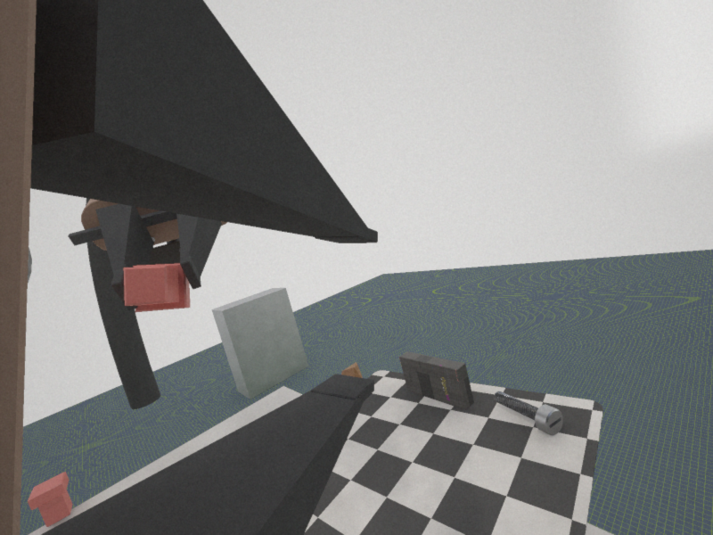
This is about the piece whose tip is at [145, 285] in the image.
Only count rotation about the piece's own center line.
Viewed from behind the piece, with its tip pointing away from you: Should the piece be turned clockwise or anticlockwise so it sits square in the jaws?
clockwise
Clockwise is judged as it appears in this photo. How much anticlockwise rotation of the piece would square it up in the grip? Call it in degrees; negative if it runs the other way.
+15.8
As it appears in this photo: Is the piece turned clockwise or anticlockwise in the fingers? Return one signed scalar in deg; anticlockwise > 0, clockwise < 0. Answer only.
-15.8
